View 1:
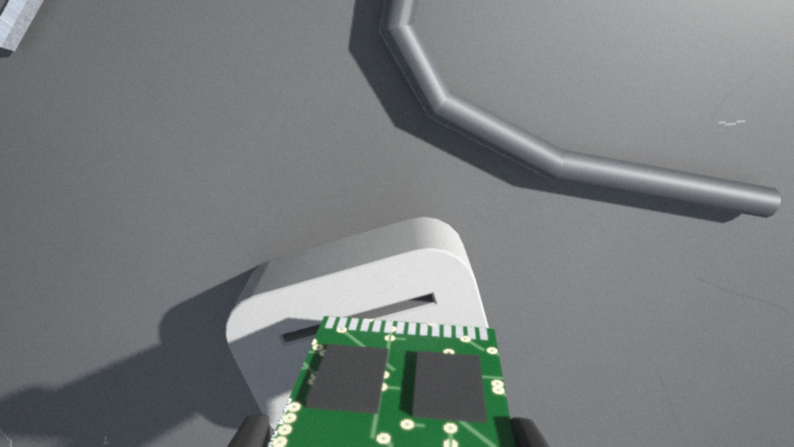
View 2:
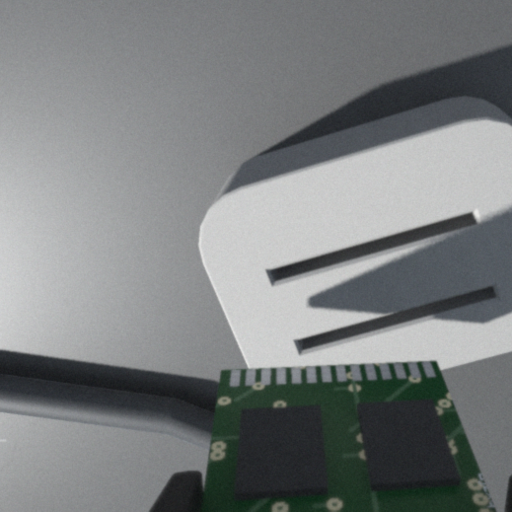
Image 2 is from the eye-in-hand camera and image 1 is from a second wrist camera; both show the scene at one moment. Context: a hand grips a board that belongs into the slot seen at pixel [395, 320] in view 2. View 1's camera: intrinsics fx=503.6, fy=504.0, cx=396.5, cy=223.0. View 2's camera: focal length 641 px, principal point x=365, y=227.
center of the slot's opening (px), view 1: x=357, y=319
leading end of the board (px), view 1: x=408, y=325
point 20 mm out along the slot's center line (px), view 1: x=349, y=390
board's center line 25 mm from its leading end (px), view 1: x=395, y=429
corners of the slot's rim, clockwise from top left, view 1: x=281, y=335, x=431, y=294, x=434, y=303, x=285, y=344
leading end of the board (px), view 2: x=330, y=369
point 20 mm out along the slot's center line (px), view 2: x=406, y=404
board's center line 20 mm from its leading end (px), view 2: x=344, y=475
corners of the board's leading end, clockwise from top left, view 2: x=221, y=368, x=436, y=359, x=435, y=369, x=221, y=378
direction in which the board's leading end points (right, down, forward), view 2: [-0.12, -0.38, 0.92]
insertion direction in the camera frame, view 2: [-0.02, -0.36, 0.93]
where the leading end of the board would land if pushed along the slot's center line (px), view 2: x=332, y=341
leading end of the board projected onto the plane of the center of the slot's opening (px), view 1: x=406, y=303
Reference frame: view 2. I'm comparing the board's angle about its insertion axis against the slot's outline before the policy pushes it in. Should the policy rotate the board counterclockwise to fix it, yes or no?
Yes.
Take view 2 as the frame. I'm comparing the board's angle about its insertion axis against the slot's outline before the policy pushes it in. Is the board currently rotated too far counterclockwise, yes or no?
No.
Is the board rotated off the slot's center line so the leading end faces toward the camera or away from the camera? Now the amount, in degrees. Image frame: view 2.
toward, 1°
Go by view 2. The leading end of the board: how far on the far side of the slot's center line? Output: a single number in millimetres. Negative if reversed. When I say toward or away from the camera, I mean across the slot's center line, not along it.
3
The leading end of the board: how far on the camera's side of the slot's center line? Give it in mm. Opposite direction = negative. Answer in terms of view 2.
-3
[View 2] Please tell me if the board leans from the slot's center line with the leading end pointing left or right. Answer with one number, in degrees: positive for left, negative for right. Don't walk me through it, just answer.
6
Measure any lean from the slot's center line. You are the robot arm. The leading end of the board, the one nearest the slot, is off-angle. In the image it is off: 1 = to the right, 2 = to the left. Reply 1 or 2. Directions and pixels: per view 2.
2
